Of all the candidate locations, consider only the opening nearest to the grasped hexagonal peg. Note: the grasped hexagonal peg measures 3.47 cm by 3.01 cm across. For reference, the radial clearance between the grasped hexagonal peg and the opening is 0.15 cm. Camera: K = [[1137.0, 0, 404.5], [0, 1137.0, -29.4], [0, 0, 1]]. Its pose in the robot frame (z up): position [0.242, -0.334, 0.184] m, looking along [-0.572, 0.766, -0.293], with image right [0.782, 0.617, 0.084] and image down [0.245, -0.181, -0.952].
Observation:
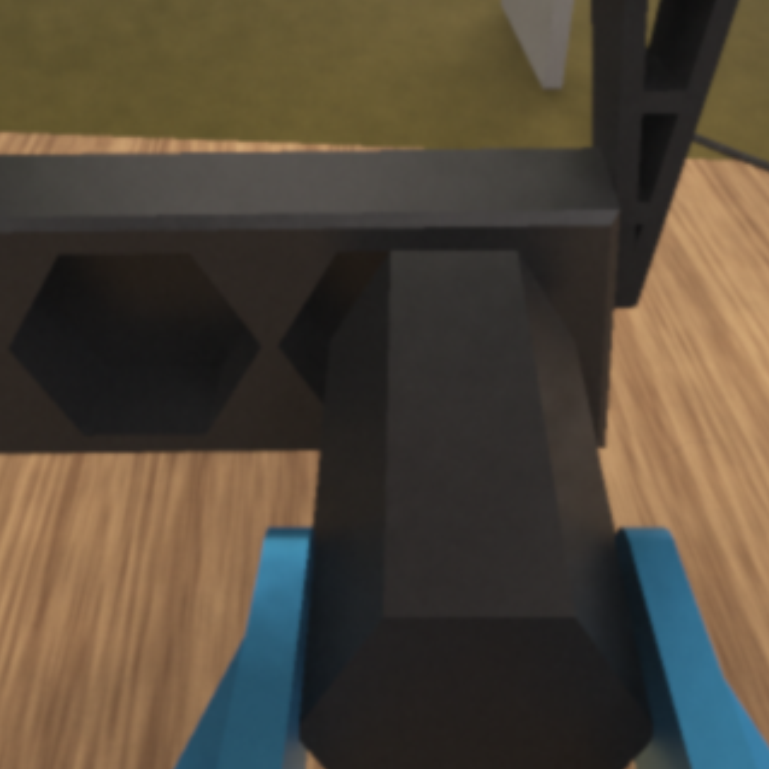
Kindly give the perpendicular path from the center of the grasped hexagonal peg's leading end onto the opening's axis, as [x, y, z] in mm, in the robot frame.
[-5.1, -3.5, -6.9]
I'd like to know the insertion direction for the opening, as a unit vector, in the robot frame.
[-0.62, 0.78, 0.06]
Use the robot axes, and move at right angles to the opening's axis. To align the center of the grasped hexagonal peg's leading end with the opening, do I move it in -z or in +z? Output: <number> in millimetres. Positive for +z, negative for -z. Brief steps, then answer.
Move right ≈ -6.9 mm, along [0.78, 0.61, 0.11]
Move away from the camera ≈ 6.1 mm, along [0.05, 0.12, -0.99]
z: -6.9 × 0.11 + 6.1 × -0.99 = -6.8 mm
Answer: -6.8
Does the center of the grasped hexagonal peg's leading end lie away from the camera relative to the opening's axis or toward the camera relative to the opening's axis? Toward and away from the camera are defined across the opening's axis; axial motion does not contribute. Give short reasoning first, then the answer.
Tip at (452, 340), opening at (404, 344)
Gap along the axis ≈ 7.1 mm
Pushed straight in, it lands at (450, 309)
Its miss has a component of 34.0 px toward the camera
Scale that way ≈ 5.57 px/mm
Offset = 34.0 / 5.57 = 6.1 mm
Answer: Toward
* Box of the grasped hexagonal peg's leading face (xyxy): [337, 250, 567, 425]
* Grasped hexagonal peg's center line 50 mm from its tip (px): (471, 666)
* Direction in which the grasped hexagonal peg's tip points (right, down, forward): [0.00, -0.35, 0.94]
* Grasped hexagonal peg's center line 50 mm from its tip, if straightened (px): (471, 666)
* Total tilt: 0°
